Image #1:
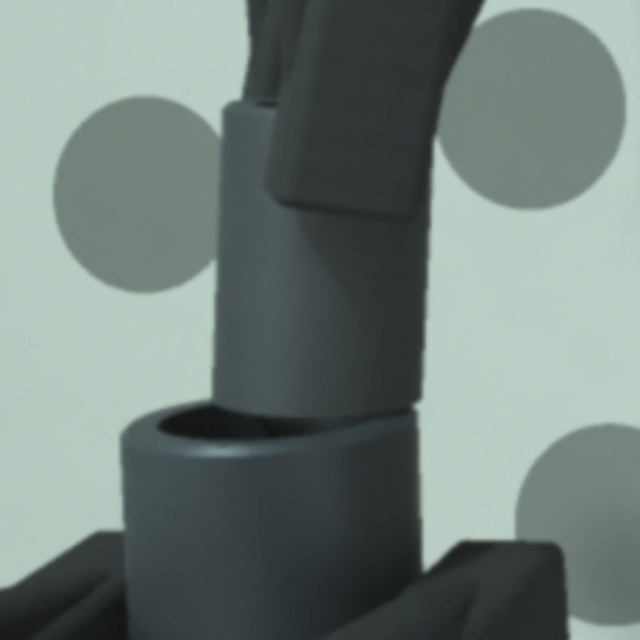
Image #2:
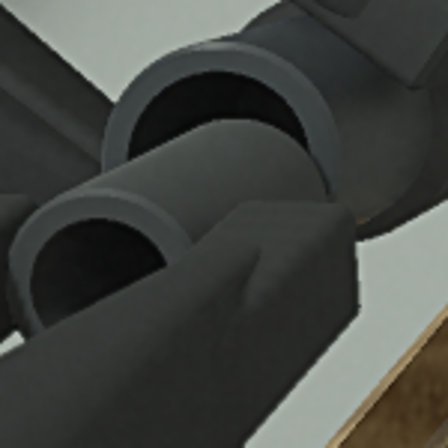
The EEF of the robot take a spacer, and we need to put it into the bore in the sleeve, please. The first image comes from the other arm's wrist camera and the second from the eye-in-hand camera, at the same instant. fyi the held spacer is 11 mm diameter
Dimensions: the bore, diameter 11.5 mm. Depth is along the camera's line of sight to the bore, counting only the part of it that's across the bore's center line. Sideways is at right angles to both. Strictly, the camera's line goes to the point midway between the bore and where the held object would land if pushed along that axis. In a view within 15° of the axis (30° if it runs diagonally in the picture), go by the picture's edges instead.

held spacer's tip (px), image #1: x=319, y=397
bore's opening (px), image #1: x=273, y=416
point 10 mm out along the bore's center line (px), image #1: x=266, y=242
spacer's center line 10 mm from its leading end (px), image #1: x=326, y=226
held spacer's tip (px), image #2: x=239, y=205
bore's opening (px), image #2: x=218, y=162
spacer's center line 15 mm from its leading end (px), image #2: x=119, y=278
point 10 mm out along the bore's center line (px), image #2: x=140, y=193
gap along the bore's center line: 0.1 cm
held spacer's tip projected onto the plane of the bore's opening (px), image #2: x=243, y=204
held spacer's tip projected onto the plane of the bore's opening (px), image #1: x=319, y=406
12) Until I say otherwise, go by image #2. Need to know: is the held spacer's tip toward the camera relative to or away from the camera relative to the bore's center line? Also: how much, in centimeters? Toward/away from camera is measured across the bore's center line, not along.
0.0 cm
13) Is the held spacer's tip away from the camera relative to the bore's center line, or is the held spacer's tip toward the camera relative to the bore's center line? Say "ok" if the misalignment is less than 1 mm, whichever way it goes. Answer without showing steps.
ok
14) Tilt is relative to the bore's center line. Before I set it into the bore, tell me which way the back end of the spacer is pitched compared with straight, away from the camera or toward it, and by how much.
Away from the camera by 2°
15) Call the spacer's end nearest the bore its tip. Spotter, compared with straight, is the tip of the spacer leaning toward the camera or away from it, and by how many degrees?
Toward the camera, 2°
